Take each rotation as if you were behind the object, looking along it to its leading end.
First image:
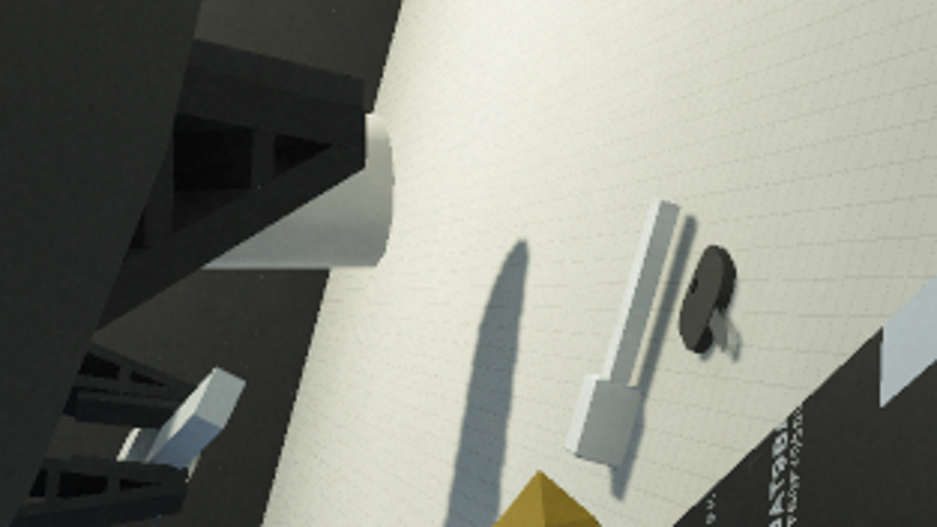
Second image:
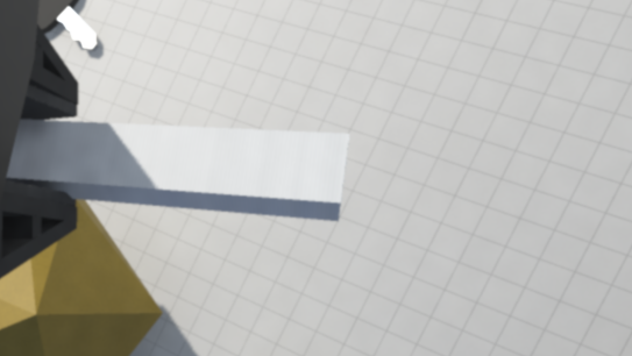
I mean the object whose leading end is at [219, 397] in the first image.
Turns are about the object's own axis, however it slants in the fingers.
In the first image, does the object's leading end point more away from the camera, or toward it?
toward
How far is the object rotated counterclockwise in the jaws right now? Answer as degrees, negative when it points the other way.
+20
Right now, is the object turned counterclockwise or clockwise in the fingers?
counterclockwise
